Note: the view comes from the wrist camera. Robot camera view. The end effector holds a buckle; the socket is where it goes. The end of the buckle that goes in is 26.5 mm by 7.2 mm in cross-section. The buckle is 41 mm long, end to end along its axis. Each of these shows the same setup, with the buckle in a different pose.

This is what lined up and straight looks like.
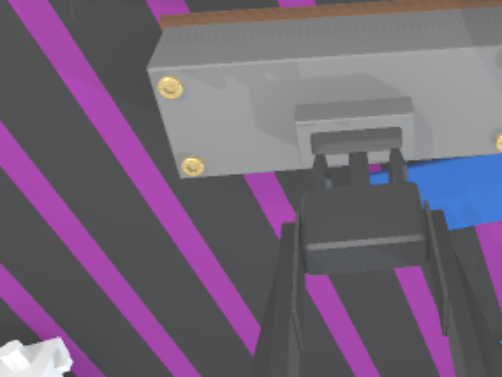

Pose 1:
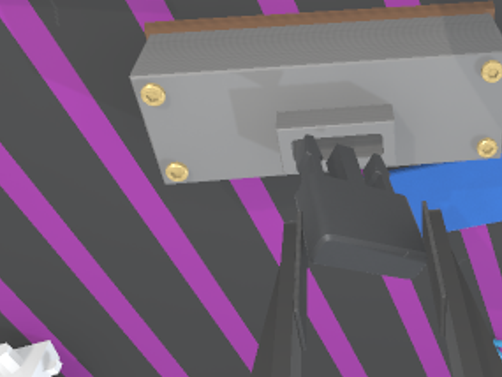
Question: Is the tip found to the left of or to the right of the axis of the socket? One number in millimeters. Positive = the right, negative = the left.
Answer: 0.3
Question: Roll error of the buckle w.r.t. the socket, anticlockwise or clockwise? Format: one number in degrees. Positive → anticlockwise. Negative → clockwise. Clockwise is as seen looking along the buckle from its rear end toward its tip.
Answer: -31

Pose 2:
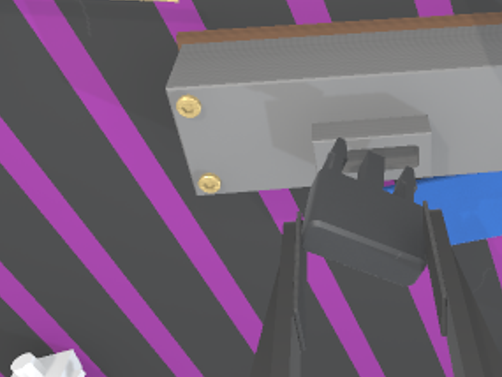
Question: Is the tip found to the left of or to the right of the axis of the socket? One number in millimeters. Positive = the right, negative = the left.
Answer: -0.7
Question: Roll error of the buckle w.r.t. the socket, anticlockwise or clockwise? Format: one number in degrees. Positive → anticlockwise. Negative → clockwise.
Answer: -28

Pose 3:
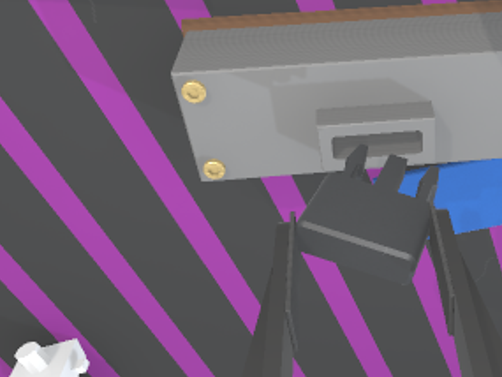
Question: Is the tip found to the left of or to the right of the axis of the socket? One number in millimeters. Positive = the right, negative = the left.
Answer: 4.8
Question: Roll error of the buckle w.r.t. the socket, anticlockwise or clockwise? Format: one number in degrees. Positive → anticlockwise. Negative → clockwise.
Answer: -12

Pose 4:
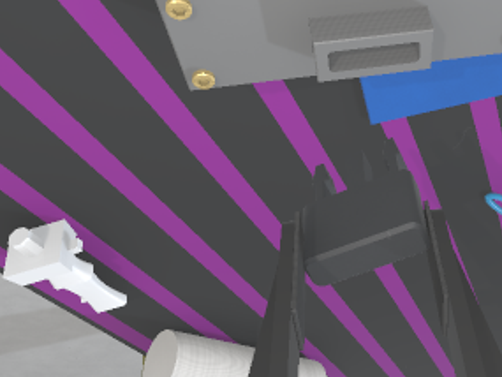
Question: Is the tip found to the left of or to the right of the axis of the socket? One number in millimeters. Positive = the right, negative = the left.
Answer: -10.9
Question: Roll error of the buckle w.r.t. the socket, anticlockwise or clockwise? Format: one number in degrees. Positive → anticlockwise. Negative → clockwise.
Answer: 19

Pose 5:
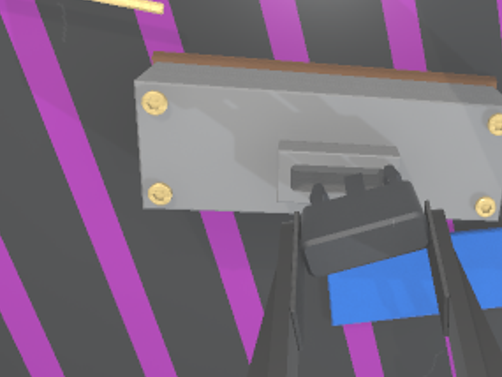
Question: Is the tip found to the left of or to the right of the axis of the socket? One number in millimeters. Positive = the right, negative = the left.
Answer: 4.6
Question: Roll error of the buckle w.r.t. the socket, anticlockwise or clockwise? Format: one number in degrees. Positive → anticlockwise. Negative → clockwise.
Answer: 19

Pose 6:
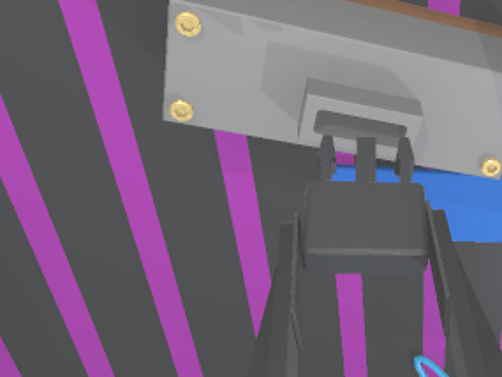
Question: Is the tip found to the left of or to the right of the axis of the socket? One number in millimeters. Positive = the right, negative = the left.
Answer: 1.0
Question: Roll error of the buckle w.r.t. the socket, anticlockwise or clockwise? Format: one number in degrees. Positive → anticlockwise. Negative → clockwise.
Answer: 13

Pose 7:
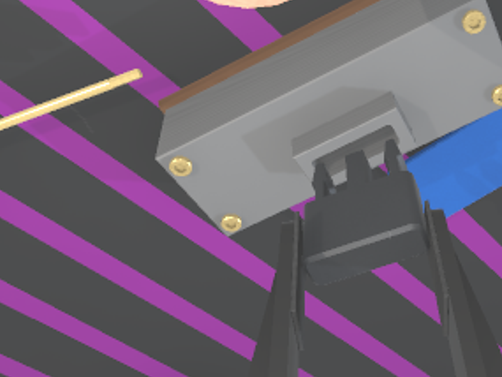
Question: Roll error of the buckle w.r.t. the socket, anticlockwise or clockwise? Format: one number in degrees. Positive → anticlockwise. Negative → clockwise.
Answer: -6
